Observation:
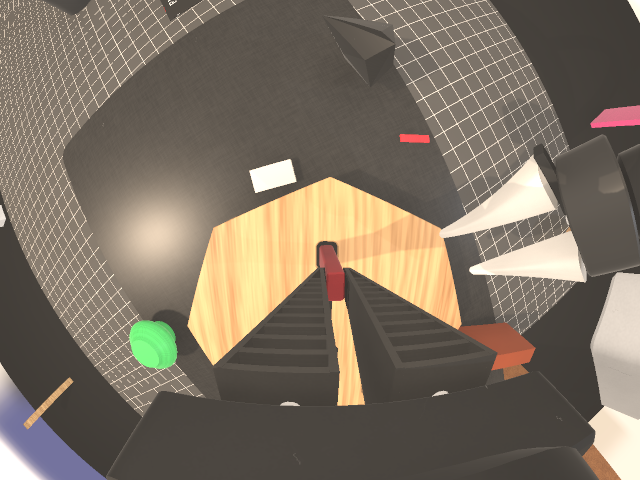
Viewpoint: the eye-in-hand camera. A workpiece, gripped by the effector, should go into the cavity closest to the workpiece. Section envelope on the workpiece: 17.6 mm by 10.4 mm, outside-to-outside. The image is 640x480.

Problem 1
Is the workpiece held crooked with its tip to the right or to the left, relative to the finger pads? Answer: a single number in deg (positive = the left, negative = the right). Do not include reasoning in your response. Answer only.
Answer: 2
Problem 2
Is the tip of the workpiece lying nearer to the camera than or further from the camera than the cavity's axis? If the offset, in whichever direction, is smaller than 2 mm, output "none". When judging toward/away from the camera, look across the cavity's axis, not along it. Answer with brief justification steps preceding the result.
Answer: Tip at (326, 255), cavity at (327, 256)
Gap along the axis ≈ 2.2 mm
Pushed straight in, it lands at (326, 255)
Its miss has a component of 1.3 px nearer to the camera
Scale that way ≈ 1.21 px/mm
Offset = 1.3 / 1.21 = 1.1 mm
=> none
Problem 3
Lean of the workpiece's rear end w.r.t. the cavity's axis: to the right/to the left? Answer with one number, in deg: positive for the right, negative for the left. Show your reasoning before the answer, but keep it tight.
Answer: Tip at (326, 255)
50 mm back along its center line: (333, 278)
If it were straight, that would be at (329, 278)
The difference has a component of 3.4 px to the right
At about 1.65 px/mm, that's 3.4 / 1.65 = 2.1 mm
Its rear end leans asin(2.1 / 50) = 2° that way, so its tip points to the left
=> 2
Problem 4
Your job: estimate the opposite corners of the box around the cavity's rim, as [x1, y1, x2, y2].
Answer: [316, 241, 337, 270]
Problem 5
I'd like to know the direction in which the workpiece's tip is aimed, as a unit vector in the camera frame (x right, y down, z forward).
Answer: [-0.04, -0.24, 0.97]
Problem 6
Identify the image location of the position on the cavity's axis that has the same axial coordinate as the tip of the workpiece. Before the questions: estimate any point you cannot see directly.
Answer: (327, 256)
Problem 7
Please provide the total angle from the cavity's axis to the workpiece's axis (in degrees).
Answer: 2°
